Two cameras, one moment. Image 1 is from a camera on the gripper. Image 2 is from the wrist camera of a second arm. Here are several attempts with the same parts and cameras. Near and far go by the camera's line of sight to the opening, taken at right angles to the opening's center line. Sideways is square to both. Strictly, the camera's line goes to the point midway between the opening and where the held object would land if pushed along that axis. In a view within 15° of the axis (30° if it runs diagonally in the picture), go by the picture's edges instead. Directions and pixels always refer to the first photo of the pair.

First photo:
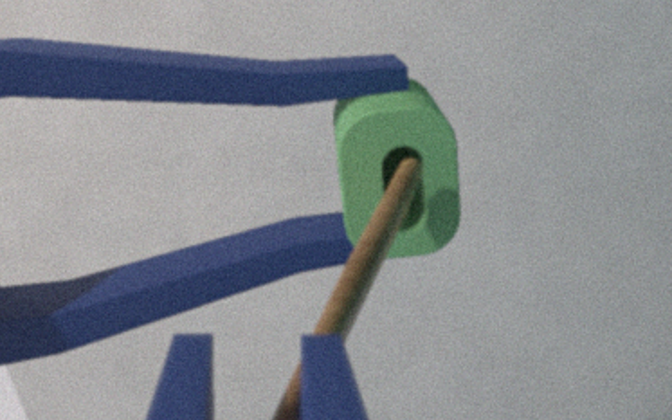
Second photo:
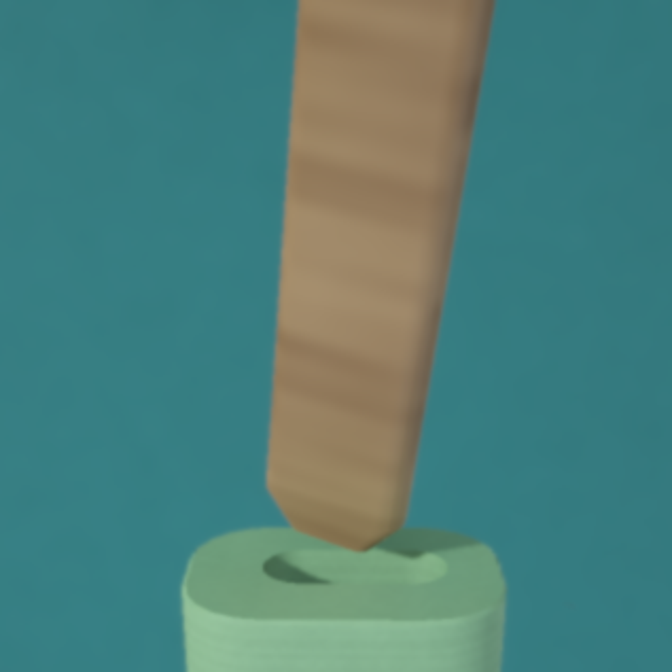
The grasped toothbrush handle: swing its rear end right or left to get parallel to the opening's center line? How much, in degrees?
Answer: Right, 17°
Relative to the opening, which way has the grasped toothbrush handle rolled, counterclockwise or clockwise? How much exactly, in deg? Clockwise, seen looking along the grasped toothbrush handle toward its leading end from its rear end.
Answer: Clockwise, 23°
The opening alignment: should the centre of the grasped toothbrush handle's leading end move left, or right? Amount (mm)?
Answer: Left, 0.8 mm

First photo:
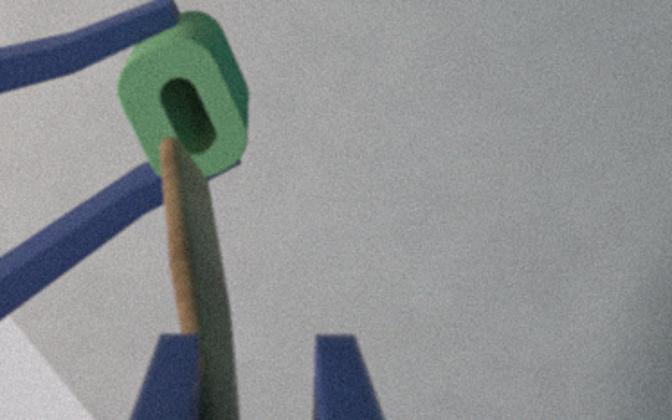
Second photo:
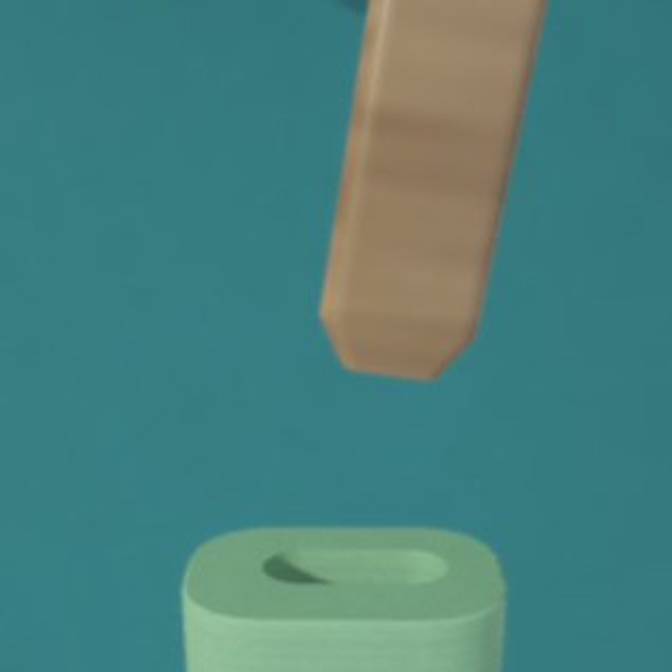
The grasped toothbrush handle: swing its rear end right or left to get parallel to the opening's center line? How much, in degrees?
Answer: Left, 8°
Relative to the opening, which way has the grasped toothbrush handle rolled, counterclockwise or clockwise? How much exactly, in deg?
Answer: Counterclockwise, 8°
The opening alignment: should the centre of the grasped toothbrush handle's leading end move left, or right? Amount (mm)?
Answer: Left, 1.0 mm

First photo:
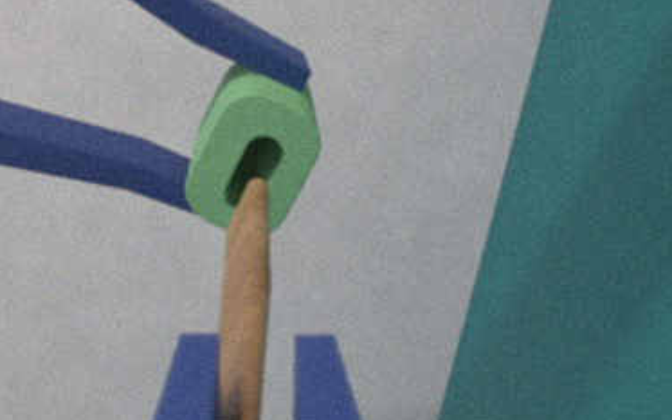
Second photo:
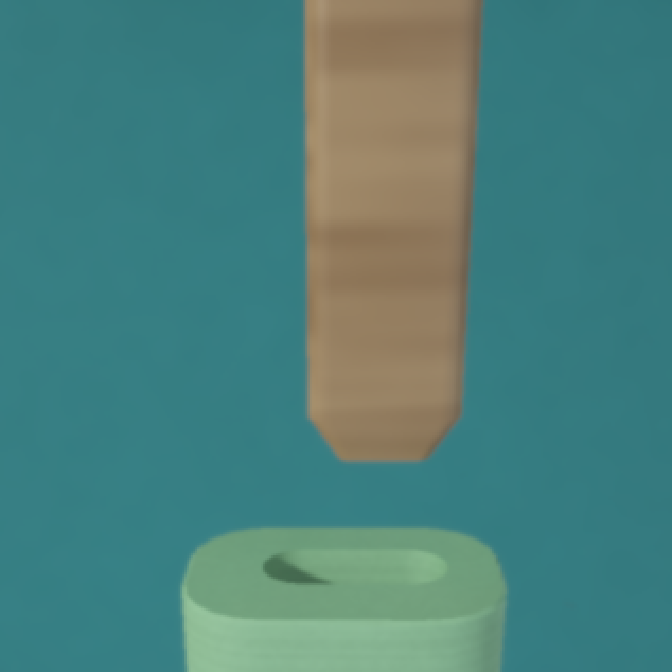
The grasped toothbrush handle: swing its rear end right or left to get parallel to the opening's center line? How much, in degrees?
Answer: 0°
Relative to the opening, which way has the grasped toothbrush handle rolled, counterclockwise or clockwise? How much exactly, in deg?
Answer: Counterclockwise, 1°
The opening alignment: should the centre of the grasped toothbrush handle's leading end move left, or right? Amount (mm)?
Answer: Right, 1.0 mm
